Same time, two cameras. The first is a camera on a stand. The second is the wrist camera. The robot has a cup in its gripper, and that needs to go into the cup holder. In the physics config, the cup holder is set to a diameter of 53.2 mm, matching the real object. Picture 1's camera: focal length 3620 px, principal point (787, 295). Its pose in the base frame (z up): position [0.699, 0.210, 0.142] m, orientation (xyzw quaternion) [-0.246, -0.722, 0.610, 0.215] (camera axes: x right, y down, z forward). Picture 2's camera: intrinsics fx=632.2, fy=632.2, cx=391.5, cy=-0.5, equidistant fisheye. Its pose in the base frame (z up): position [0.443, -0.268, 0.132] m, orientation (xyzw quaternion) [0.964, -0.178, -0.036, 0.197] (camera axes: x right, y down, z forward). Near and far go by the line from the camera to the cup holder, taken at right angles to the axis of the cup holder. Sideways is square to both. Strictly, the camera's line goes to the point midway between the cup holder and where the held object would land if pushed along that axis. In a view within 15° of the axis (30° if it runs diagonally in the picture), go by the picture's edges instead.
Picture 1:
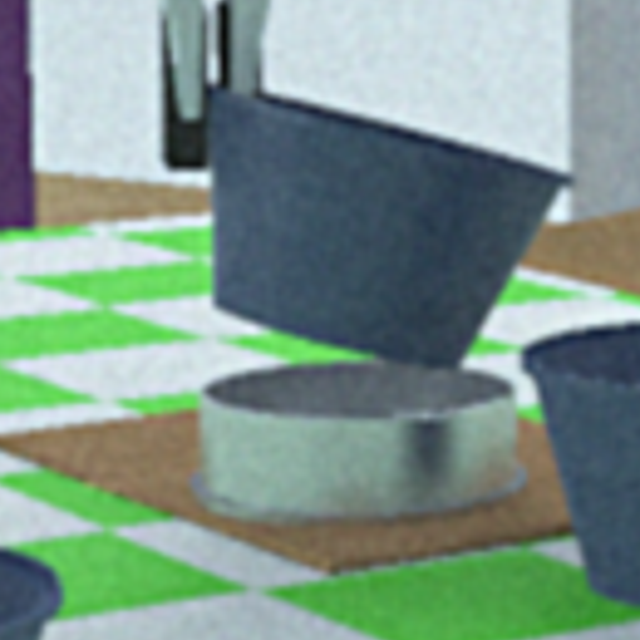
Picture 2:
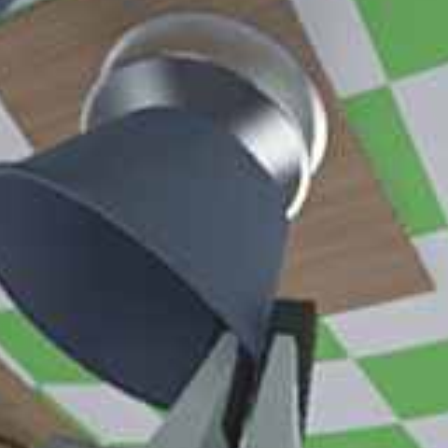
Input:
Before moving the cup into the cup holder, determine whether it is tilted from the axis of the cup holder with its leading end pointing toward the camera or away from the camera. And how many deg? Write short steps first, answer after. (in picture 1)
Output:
If it were straight, the cup would be seen about 80° from end-on
It's seen about 84° from end-on
Its tail end leans 84 - 80 = 4° away from the camera, so its leading end points toward the camera
Answer: Toward, 4°

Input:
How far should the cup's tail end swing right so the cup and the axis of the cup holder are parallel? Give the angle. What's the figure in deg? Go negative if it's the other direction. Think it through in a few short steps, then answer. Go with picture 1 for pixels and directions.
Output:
Leading end at (337, 336)
30 mm back along its center line: (379, 172)
If it were straight, that would be at (335, 168)
The difference has a component of 44.3 px right
At about 5.71 px/mm, that's 44.3 / 5.71 = 7.8 mm
Its tail end leans asin(7.8 / 30) = 15° that way, so its leading end points left
Answer: -15
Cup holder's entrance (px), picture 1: (358, 387)
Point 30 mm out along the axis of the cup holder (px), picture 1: (356, 220)
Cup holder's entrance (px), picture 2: (190, 159)
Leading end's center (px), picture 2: (195, 191)
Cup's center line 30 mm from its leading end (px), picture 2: (121, 286)
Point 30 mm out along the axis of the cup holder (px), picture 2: (152, 250)
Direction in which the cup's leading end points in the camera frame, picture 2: [0.27, -0.40, 0.88]
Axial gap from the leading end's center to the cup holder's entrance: 9.1 mm
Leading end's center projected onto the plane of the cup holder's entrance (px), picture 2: (205, 166)
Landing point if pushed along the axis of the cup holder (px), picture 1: (337, 387)
